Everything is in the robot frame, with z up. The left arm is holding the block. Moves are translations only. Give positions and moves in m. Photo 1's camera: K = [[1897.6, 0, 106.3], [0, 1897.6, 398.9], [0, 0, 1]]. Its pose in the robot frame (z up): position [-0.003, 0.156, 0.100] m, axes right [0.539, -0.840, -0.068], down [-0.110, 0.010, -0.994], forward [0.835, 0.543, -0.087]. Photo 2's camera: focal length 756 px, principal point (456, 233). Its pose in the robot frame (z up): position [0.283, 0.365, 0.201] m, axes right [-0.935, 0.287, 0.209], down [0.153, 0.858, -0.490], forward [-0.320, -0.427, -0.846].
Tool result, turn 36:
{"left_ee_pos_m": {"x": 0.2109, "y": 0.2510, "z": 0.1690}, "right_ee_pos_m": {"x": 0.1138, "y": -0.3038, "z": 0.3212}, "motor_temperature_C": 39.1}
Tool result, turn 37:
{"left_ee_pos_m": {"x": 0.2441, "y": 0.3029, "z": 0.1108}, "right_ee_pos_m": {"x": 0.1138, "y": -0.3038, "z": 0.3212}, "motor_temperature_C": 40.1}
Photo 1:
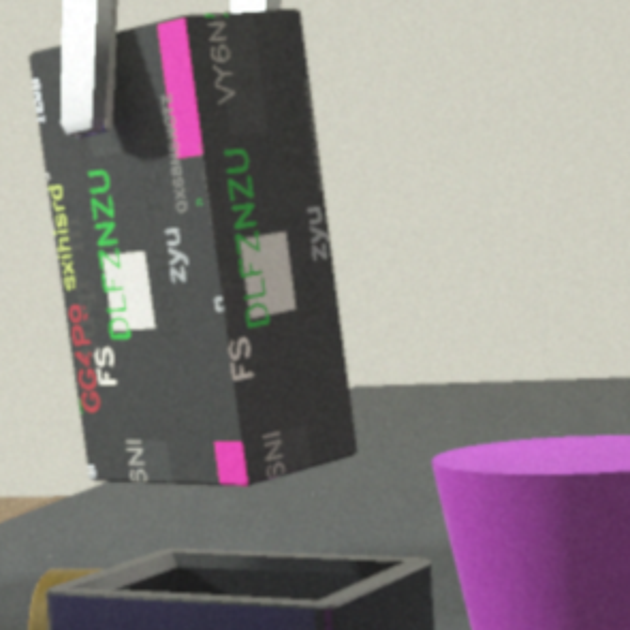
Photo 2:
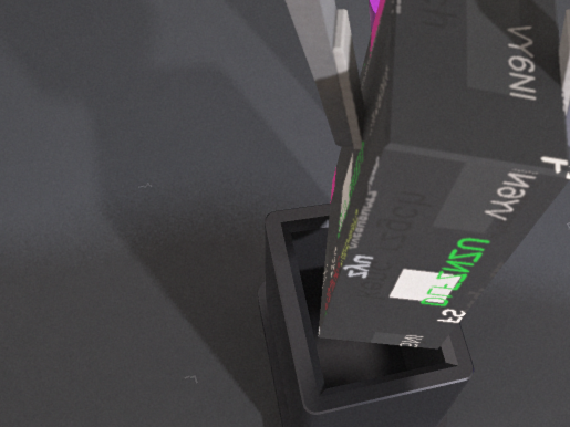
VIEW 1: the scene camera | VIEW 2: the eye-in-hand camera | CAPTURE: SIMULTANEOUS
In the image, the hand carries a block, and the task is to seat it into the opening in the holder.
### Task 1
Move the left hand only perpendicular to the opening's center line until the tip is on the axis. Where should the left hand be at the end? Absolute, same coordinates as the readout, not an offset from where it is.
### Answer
{"x": 0.2452, "y": 0.3015, "z": 0.1108}
